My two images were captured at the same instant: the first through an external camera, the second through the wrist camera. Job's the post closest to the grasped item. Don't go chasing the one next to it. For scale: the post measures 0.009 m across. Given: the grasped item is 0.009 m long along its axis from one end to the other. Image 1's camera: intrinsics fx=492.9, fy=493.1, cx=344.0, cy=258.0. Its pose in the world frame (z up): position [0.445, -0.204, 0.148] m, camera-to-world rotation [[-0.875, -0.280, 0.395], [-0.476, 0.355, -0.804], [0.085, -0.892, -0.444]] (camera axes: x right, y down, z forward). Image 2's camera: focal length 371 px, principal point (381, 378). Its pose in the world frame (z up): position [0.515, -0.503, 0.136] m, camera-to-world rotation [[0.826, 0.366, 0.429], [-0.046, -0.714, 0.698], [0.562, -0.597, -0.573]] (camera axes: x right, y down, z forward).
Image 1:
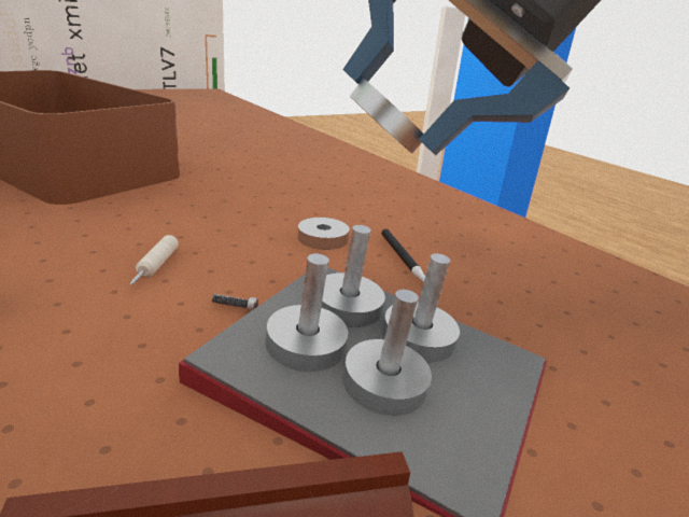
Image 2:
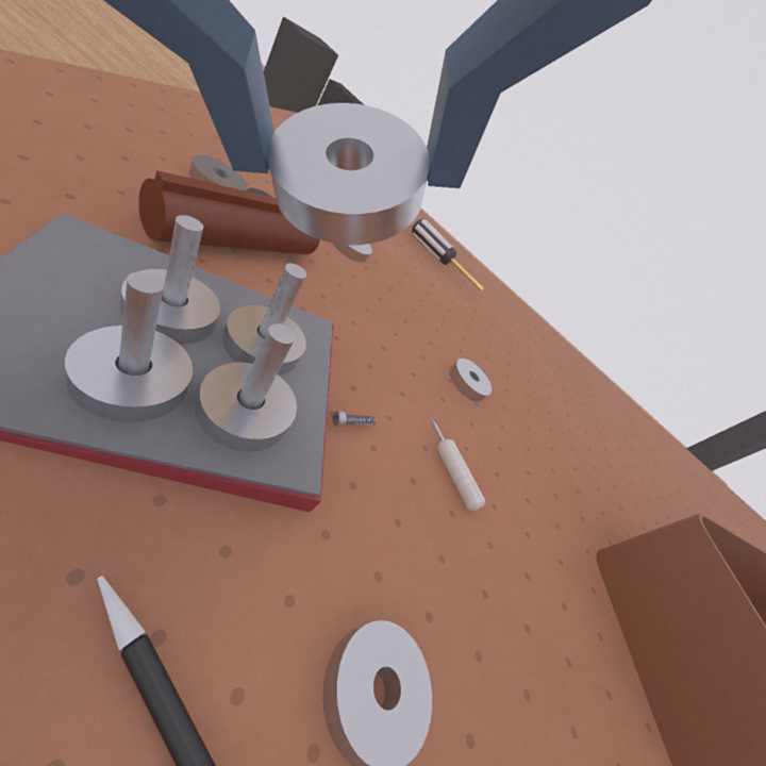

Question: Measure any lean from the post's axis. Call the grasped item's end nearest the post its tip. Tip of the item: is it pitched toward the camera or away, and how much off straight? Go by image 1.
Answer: Toward, 12°
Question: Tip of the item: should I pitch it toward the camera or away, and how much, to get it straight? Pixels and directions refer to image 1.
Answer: Away, 12°
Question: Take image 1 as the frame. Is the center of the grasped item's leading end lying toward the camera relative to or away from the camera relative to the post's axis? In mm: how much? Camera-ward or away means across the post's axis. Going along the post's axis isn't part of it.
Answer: 1.1 mm toward
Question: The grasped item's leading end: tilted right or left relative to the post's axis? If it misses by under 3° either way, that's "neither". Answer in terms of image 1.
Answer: left
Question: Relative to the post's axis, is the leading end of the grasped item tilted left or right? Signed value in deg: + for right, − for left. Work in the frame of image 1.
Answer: -31
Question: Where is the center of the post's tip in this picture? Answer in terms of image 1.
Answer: (361, 229)
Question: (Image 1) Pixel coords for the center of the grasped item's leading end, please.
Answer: (380, 125)
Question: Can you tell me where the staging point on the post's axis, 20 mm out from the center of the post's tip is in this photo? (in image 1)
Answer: (369, 190)
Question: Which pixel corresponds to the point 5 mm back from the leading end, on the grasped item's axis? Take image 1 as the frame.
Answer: (388, 116)
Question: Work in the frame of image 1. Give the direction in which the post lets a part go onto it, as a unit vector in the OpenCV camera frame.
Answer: [-0.15, 0.87, 0.47]
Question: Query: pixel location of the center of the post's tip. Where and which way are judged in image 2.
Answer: (282, 333)
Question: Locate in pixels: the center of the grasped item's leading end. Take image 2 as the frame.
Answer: (349, 189)
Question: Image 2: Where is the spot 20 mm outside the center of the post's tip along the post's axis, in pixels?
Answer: (304, 286)
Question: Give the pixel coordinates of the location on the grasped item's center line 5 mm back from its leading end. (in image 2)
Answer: (349, 171)
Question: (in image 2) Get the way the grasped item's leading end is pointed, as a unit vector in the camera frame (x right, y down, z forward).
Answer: [-0.08, 0.40, 0.91]
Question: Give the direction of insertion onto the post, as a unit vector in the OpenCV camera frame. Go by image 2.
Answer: [-0.49, 0.62, 0.61]
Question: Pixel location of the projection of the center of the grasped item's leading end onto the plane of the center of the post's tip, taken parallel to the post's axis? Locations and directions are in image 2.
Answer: (282, 331)
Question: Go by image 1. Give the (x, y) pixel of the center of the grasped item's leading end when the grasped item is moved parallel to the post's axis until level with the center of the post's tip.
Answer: (361, 229)
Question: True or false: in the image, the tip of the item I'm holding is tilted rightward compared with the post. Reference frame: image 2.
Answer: True
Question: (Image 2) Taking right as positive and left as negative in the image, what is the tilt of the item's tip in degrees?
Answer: 21°
